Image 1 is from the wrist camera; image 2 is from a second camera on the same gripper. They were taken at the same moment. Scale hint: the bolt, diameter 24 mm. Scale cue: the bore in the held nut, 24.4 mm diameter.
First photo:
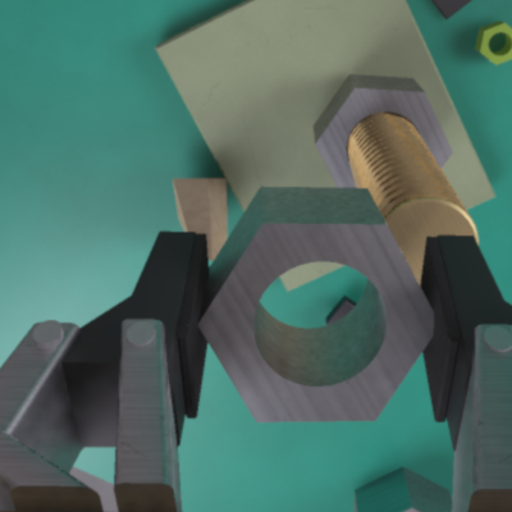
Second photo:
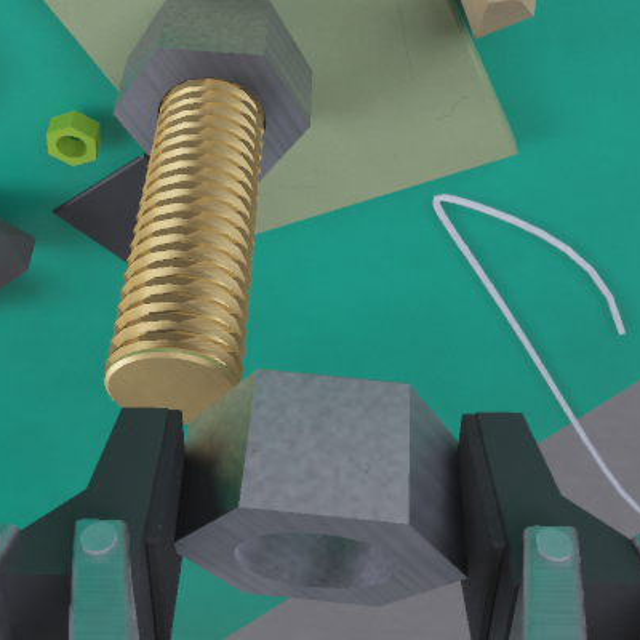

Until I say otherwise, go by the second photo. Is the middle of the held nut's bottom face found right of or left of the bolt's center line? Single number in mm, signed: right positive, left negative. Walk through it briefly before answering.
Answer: Leading end at x=325, y=432, bolt at x=171, y=392
Gap along the axis ≈ 7.7 mm
Pushed straight on, it lands at x=326, y=390
Its miss has a component of 153.6 px right
Scale that way ≈ 5.91 px/mm
Offset = 153.6 / 5.91 = 26.0 mm
So: 26.0
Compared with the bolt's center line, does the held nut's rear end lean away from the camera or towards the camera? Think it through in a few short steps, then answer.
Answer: If it were straight, the held nut would be seen about 62° from end-on
It's seen about 65° from end-on
Its rear end leans 65 - 62 = 3° away from the camera, so its leading end points towards the camera
So: away
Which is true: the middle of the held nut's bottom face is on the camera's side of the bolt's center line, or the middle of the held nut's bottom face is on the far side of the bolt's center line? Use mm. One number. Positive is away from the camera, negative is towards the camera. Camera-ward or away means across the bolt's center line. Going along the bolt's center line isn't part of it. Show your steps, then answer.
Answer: The second photo: leading end at x=325, y=432, bolt at x=171, y=392
The first photo: leading end at x=310, y=274, bolt at x=427, y=248
Let g be the gap along the axis, d the offset away from the second photo's camera, and s the offset to the right in the second photo
s ≈ 26.0 mm
In the second photo it looks 3.4 mm out along the axis: 0.87 g + 0.49 d - 0.05 s = 3.4
In the first photo it looks -4.0 mm out along the axis: 0.48 g - 0.77 d - 0.42 s = -4.0
Solving: g = 7.7 mm, d = -4.2 mm
So: -4.2
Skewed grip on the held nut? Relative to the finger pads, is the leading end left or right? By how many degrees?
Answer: 4 degrees right
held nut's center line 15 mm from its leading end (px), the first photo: x=317, y=310
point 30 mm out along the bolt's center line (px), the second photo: x=145, y=572
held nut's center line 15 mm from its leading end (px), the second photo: x=319, y=525
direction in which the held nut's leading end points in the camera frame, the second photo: [0.09, -0.76, 0.64]
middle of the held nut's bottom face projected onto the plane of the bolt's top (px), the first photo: x=309, y=257
